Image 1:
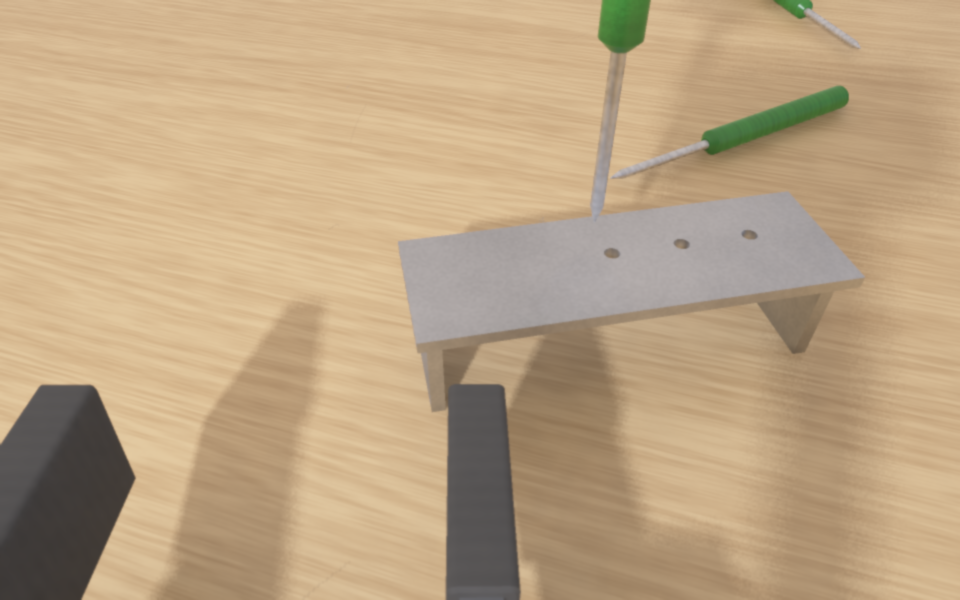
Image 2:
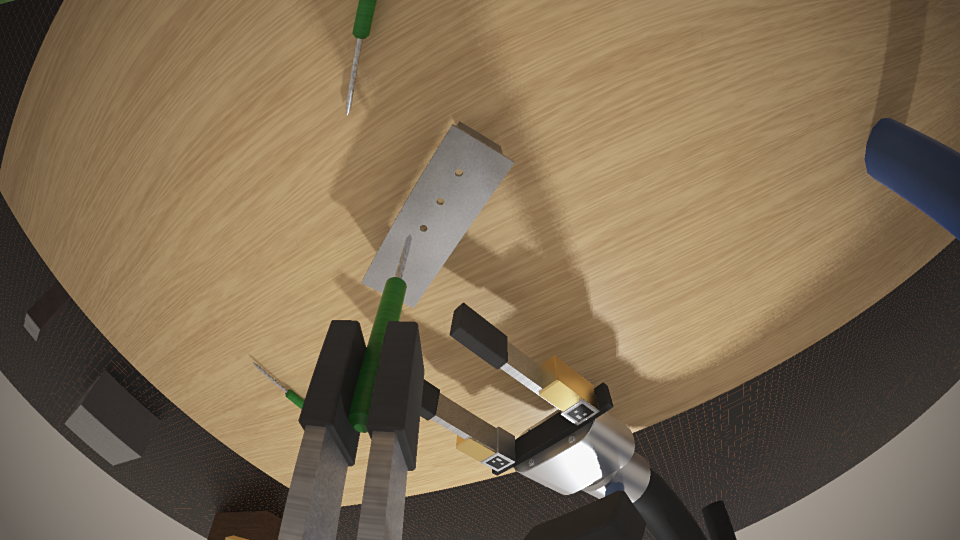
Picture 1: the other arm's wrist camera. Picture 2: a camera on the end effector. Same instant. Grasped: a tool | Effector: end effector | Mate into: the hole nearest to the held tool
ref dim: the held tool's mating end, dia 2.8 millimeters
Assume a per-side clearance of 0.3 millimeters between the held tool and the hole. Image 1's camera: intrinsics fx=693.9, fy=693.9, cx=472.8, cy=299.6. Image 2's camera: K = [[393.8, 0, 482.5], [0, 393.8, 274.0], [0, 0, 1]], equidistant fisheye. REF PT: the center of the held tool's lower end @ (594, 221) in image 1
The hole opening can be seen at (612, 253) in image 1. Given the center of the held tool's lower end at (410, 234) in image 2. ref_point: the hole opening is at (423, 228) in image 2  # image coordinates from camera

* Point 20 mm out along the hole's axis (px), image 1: (626, 171)
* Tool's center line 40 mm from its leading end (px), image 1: (622, 28)
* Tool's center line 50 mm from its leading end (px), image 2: (390, 306)
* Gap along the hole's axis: 5.4 mm
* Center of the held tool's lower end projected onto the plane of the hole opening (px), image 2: (411, 229)
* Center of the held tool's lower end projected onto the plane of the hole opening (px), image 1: (591, 242)
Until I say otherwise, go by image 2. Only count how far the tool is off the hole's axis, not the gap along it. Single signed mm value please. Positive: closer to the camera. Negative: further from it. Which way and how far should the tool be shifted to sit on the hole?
1.8
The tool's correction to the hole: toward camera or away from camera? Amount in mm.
Toward camera, 1.8 mm.
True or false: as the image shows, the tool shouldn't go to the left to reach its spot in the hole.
True
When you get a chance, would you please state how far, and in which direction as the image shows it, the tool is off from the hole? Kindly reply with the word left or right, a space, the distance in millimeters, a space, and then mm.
left 5.0 mm
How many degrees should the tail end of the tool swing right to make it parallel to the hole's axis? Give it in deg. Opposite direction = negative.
0
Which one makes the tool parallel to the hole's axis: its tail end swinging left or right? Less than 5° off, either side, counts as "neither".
neither
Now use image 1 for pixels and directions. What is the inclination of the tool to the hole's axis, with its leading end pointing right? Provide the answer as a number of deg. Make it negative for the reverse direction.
0
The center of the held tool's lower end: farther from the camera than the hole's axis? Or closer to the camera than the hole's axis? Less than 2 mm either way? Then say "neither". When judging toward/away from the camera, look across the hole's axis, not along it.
Farther
